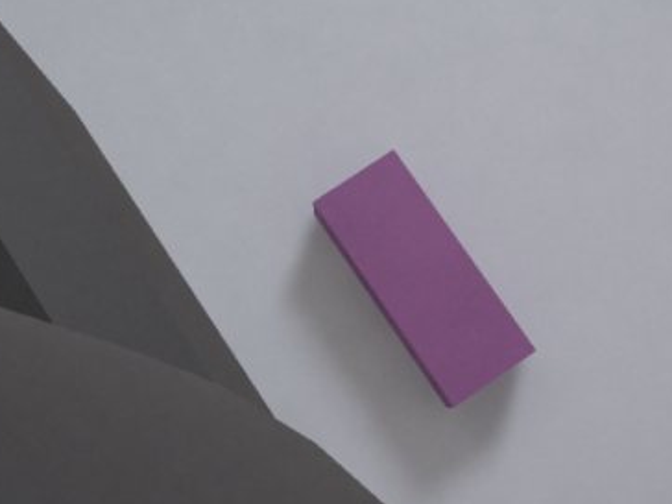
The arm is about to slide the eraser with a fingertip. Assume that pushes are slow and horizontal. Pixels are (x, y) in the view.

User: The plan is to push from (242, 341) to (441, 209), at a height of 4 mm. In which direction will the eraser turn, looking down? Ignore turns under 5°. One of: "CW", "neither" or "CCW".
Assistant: CW
